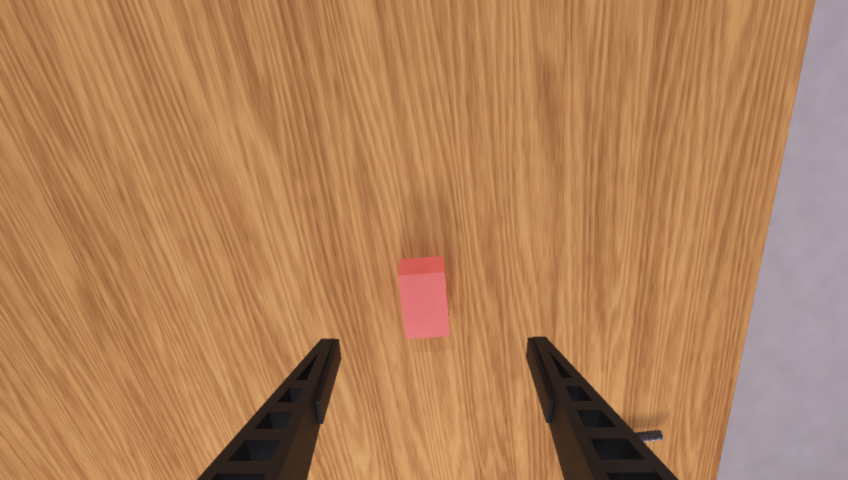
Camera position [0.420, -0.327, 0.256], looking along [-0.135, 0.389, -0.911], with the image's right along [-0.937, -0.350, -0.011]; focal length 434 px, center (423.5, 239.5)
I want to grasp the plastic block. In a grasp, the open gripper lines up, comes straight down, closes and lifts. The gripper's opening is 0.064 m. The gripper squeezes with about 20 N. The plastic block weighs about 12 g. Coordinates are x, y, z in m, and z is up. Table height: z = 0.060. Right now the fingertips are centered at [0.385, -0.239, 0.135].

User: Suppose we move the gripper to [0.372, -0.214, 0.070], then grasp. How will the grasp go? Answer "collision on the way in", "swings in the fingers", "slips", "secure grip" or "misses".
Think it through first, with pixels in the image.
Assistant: Open fingertips: [373, 310] and [500, 309]
Their height above the table: 0.010 m
Way in: clear.
The fingers overlap it by 0.007 m from their tips.
Width at the pads: 0.022 m
Once gripped, the pads press on it about 5° from head-on.
Weight: about 12 g
Center of mass: [424, 297], 0.006 m horizontally from the middle of where it's gripped
The pads can hold that.
Answer: secure grip
